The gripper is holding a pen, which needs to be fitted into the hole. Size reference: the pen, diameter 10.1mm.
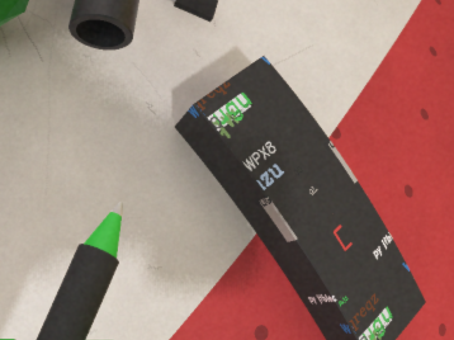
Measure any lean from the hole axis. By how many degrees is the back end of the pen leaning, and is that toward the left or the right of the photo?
12°, toward the left.
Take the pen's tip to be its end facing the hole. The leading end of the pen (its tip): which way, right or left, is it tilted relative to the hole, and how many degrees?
Right, 12°
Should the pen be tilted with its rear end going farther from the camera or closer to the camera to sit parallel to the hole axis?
Farther
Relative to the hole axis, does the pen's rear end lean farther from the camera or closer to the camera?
Closer
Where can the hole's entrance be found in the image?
(100, 33)
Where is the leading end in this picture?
(121, 202)
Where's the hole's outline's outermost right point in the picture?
(125, 38)
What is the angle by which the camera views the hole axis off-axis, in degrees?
57°
